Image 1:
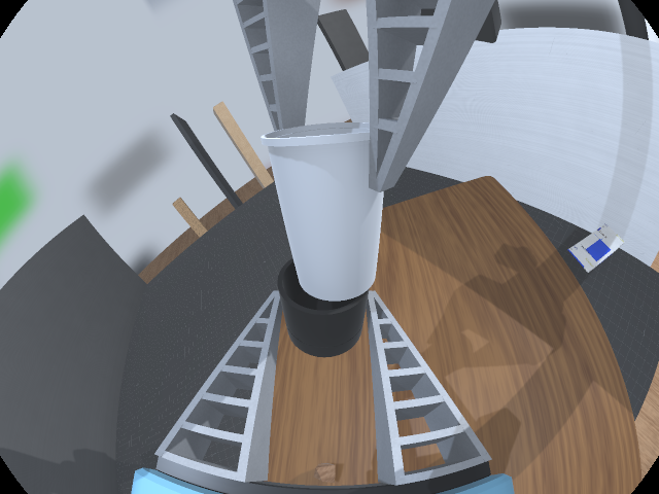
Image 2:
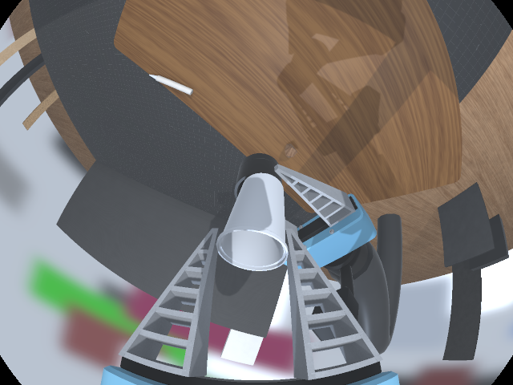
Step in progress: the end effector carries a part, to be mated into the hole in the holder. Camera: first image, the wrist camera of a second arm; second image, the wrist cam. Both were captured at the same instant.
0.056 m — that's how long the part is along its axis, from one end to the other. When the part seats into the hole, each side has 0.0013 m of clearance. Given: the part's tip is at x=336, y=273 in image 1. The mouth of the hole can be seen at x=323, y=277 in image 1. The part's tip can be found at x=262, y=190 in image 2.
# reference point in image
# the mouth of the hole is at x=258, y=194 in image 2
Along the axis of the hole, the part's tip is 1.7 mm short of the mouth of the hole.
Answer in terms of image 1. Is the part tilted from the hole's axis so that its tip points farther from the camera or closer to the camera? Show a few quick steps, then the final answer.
Tip at x=336, y=273
50 mm back along its center line: x=327, y=147
If it were straight, that would be at x=339, y=148
The difference has a component of 2.3 px farther from the camera
At about 0.76 px/mm, that's 2.3 / 0.76 = 3.0 mm
Its rear end leans asin(3.0 / 50) = 3° that way, so its tip points closer to the camera
=> closer
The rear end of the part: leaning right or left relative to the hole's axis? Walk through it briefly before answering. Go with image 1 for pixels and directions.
Tip at x=336, y=273
50 mm back along its center line: x=327, y=147
If it were straight, that would be at x=339, y=148
The difference has a component of 12.0 px left
At about 3.29 px/mm, that's 12.0 / 3.29 = 3.6 mm
Its rear end leans asin(3.6 / 50) = 4° that way, so its tip points right
=> left
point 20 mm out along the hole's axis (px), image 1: x=322, y=237
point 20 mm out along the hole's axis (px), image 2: x=257, y=211
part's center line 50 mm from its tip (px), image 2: x=253, y=244
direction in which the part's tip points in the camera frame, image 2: [0.13, -0.61, 0.78]
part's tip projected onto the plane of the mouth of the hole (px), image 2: x=262, y=189
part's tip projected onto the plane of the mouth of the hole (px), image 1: x=336, y=276
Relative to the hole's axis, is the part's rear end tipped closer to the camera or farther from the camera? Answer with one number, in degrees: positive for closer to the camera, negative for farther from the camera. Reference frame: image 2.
-1
